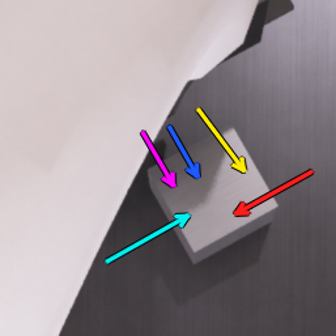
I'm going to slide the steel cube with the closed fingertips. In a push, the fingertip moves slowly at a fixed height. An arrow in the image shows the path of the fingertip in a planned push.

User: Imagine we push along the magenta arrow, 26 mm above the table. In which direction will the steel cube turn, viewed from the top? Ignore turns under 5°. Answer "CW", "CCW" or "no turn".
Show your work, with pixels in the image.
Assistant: The push goes from (142, 132) to (173, 185).
In the image, it goes mostly down.
The center of mass is at (211, 196).
The push's line passes left of the center of mass.
Pushing down, left of the center of mass, turns it counterclockwise.
Answer: CCW
